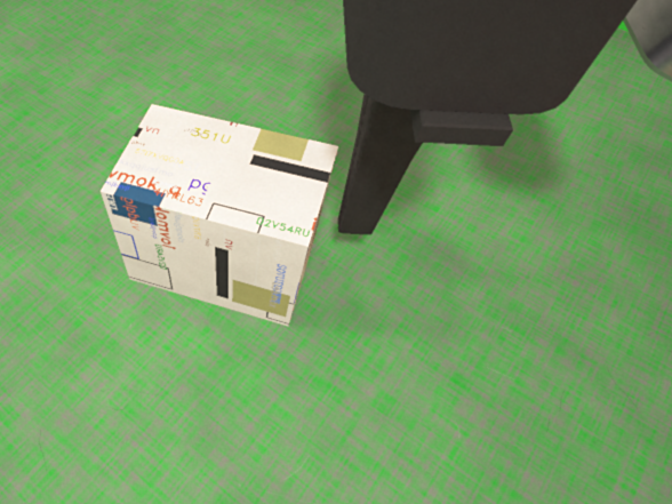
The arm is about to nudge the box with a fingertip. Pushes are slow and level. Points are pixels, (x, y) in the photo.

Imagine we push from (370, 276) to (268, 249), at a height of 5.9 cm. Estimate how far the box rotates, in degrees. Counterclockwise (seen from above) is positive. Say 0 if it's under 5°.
-13

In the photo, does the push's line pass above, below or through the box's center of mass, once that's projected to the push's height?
Below it

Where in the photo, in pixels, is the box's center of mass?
(222, 219)
